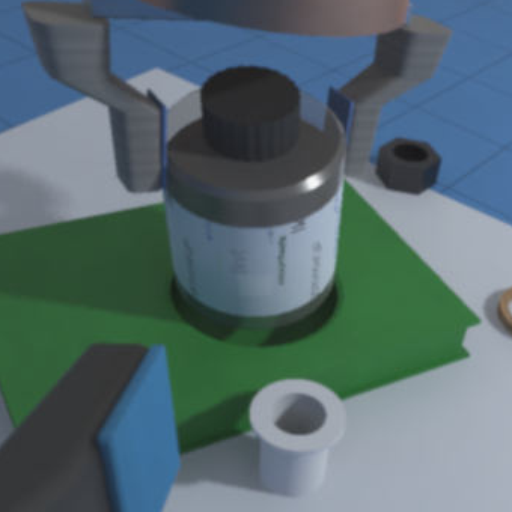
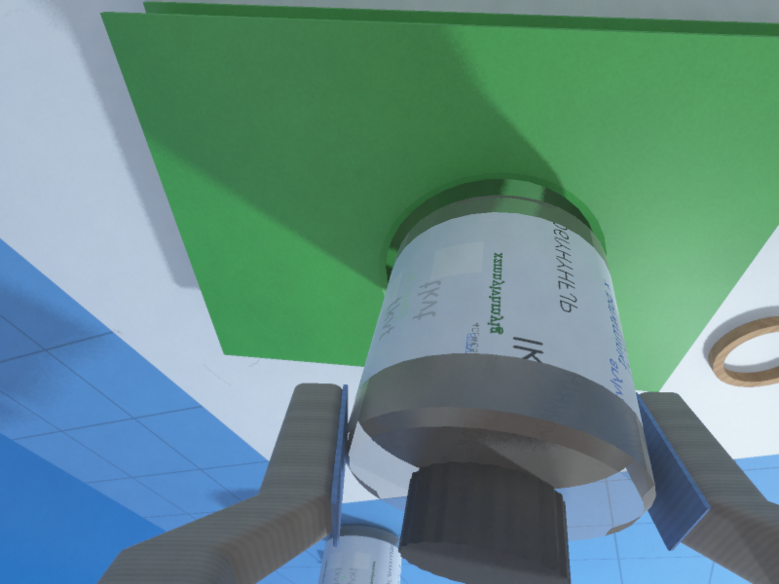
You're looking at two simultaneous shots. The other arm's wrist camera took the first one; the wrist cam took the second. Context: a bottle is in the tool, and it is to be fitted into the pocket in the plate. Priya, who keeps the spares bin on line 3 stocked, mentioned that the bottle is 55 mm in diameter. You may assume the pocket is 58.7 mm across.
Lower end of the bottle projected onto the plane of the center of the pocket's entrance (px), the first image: (255, 281)
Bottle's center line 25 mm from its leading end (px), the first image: (253, 218)
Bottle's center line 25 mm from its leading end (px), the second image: (491, 350)

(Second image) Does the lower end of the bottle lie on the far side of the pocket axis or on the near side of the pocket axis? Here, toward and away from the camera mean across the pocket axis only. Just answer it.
Near side
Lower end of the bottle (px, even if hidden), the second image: (495, 276)

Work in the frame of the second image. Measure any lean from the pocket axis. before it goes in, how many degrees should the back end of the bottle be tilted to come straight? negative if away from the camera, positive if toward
+4°

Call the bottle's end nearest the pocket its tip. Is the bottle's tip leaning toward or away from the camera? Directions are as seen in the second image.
It's leaning toward the camera.
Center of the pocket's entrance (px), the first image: (255, 287)
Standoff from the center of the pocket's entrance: 4.0 mm

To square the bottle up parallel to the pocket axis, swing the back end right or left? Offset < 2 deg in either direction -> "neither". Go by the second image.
Right

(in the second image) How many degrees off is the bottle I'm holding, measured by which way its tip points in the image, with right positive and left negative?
8°
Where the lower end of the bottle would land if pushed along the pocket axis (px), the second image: (493, 268)
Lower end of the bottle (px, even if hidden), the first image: (255, 272)
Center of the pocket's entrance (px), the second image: (487, 275)
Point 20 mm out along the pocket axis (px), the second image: (493, 325)
